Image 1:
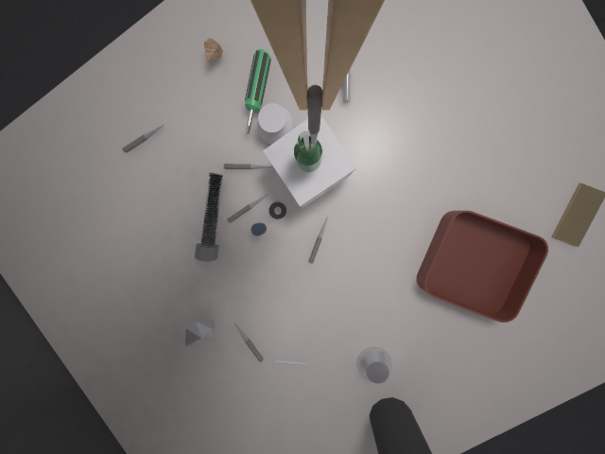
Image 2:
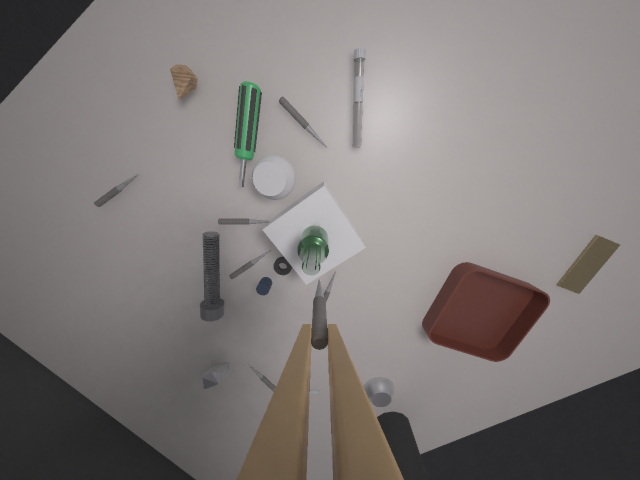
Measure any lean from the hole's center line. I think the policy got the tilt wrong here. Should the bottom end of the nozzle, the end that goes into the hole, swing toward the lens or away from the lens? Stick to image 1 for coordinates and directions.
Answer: away
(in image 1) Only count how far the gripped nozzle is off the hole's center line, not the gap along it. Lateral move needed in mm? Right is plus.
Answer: -5 mm
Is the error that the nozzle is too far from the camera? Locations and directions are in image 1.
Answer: No
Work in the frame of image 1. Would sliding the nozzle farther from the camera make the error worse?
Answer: No
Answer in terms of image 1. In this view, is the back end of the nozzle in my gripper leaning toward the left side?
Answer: No
